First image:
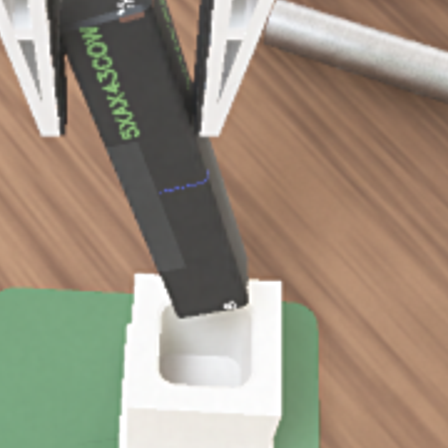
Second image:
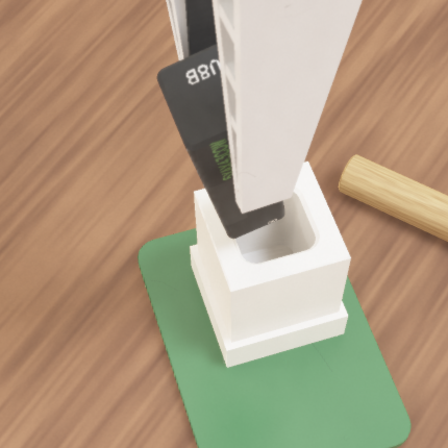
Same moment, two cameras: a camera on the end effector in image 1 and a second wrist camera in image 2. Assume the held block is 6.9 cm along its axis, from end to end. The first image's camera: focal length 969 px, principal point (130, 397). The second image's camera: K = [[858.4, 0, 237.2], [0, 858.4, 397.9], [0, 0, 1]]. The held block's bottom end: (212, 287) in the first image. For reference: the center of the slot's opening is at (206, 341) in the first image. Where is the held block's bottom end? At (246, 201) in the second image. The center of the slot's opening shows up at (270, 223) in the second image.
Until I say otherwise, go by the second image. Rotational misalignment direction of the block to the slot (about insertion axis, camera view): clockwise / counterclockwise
counterclockwise
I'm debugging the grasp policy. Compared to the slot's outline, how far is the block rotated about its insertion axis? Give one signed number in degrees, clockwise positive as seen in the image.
-4°
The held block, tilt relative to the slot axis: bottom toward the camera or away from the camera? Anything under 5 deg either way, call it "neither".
Away
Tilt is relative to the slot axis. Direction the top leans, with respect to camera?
Toward the camera.
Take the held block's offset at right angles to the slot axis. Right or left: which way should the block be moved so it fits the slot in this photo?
right
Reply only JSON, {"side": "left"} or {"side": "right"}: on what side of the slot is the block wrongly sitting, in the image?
{"side": "left"}
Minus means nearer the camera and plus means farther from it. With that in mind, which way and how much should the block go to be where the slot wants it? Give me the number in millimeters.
+2.0 mm
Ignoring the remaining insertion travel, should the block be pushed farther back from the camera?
Yes.
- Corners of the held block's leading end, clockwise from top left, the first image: (180, 269), (244, 257), (246, 306), (180, 318)
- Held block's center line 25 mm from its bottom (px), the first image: (180, 199)
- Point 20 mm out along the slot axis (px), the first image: (213, 295)
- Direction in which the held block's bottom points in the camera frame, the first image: [0.31, 0.57, 0.76]
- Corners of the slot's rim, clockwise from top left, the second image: (222, 202), (294, 183), (320, 244), (246, 264)
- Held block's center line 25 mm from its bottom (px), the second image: (237, 171)
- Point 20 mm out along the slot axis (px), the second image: (273, 174)
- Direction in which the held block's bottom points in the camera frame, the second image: [0.09, 0.03, 0.99]
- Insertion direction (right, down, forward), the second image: [0.00, 0.40, 0.92]
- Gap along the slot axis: 11.8 mm
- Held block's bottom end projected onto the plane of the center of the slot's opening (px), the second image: (246, 228)
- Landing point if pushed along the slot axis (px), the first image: (208, 314)
